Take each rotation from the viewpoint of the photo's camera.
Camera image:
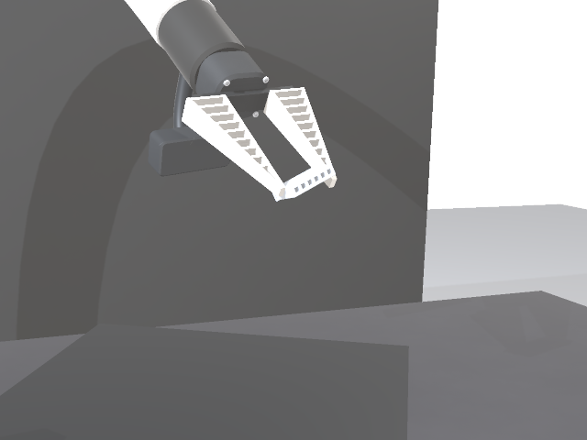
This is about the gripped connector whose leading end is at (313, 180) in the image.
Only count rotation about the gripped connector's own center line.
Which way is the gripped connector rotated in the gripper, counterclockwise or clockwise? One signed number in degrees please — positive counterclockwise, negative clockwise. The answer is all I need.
+16
